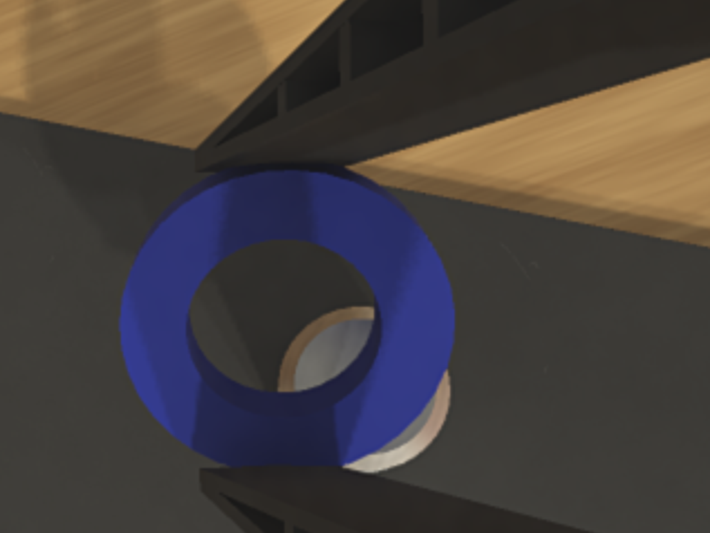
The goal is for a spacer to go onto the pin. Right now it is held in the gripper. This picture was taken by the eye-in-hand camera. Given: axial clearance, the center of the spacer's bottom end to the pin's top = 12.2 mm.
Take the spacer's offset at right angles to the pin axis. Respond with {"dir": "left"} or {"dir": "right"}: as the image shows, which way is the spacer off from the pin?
{"dir": "left"}
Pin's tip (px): (364, 386)
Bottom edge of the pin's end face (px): (367, 454)

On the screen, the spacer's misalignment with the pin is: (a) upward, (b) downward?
(a) upward
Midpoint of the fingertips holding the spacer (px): (261, 319)
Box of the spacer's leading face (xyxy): [127, 157, 442, 446]
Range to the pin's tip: 14.3 cm
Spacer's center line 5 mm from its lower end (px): (281, 323)
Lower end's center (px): (280, 309)

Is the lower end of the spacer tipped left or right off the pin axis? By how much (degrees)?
0 degrees
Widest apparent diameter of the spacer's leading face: 316 px
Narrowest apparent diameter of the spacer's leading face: 289 px
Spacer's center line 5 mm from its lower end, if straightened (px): (280, 302)

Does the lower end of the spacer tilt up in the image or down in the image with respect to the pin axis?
Up

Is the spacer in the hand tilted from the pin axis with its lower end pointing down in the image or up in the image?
Up
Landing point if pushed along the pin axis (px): (279, 325)
